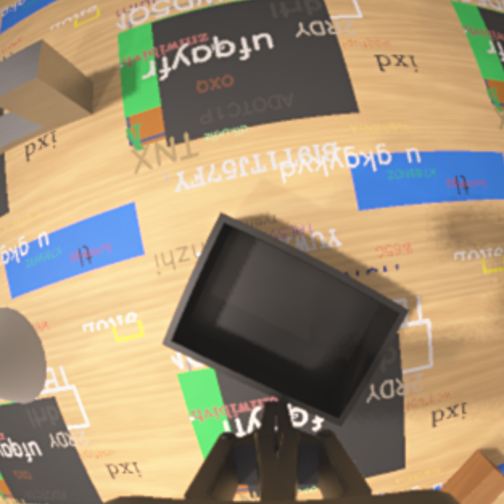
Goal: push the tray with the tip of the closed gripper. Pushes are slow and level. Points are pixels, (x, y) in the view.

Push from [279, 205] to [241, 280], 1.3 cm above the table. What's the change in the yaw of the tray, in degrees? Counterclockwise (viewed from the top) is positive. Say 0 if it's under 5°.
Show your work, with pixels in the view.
In the view, it goes mostly down.
The center of mass is at [284, 317].
The push's line passes left of the center of mass.
Pushing down, left of the center of mass, turns it counterclockwise.
Answer: 30
